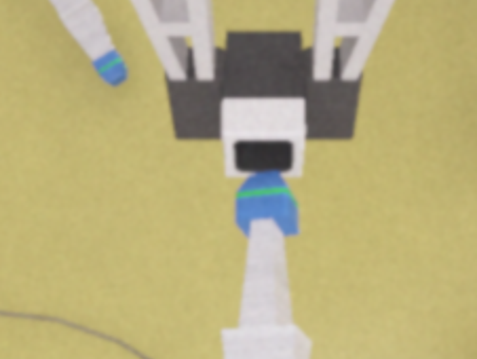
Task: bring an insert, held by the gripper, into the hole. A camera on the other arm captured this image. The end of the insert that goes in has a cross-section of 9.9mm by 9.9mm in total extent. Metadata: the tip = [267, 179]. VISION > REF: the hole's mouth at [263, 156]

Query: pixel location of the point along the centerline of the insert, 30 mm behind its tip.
[267, 341]
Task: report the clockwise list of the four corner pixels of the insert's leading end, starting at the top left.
[247, 174], [279, 170], [286, 184], [256, 187]
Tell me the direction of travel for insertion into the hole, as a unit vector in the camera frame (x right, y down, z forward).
[0.00, -0.90, 0.44]
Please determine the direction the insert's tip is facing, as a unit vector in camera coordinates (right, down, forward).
[0.00, -0.95, 0.32]
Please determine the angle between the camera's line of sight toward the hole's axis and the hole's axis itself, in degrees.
56°
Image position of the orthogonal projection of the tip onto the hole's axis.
[263, 175]
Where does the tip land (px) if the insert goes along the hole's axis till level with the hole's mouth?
[267, 160]
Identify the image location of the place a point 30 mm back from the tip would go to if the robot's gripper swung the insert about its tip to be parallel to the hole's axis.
[267, 334]
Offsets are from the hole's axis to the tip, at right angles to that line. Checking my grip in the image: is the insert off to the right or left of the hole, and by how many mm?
Right, 0.7 mm
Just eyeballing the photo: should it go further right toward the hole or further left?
It should go further left.
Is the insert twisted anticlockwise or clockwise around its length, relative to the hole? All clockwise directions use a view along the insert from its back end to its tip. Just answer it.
Anticlockwise
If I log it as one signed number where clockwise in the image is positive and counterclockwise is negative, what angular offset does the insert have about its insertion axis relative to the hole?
-15°
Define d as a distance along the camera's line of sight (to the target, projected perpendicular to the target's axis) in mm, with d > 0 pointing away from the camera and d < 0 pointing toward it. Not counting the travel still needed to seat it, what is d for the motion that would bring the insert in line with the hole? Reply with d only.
-1.3
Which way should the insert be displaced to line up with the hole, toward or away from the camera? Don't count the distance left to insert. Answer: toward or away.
toward
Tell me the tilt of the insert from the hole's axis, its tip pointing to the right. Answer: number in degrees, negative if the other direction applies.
0
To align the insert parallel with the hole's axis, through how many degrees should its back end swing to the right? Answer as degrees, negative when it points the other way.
0
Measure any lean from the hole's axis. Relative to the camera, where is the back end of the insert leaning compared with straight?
Away from the camera
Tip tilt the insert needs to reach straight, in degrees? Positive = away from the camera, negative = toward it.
+7°
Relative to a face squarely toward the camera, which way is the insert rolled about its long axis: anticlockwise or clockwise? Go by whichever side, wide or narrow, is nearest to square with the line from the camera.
Anticlockwise
